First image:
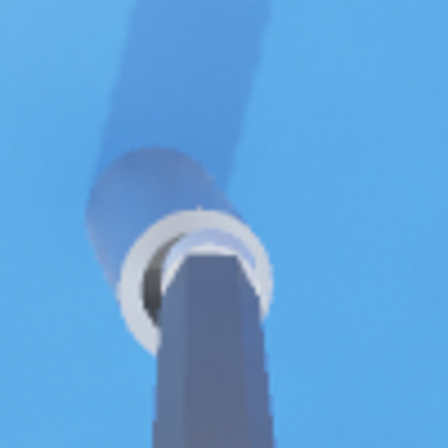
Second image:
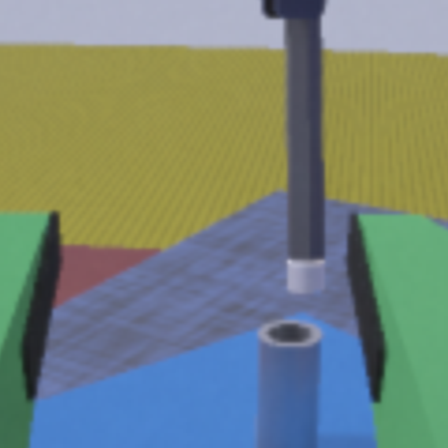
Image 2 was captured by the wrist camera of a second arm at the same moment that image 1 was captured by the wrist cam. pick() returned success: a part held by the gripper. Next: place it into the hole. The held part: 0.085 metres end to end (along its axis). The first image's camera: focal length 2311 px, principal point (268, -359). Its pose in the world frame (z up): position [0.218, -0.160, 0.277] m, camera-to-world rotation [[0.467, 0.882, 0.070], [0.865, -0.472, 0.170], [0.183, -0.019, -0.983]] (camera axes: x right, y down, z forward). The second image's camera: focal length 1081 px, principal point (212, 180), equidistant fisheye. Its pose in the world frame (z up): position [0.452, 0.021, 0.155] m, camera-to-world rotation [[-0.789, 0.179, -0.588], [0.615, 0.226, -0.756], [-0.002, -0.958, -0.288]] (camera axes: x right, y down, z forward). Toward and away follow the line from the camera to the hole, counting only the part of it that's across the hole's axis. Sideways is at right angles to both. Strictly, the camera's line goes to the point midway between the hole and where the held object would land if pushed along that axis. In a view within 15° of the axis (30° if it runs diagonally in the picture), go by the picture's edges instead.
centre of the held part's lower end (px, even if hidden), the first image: (209, 274)
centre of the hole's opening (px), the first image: (196, 287)
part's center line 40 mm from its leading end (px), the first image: (212, 400)
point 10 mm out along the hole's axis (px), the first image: (211, 313)
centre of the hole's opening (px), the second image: (290, 333)
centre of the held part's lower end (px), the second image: (306, 292)
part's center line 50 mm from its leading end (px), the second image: (303, 83)
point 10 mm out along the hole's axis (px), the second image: (291, 295)
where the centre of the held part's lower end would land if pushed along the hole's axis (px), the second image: (305, 331)
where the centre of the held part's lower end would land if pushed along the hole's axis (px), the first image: (193, 248)
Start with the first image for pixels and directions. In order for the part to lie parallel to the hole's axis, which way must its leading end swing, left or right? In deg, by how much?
left, 7.4°
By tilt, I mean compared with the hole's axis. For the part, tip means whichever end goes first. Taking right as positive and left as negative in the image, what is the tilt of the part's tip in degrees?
7.4°
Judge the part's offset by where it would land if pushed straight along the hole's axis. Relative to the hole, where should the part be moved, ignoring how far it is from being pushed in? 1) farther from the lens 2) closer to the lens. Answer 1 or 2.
1
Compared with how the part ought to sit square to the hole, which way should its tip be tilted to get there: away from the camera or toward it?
Toward it
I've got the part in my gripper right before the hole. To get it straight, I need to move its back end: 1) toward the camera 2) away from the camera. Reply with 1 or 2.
2
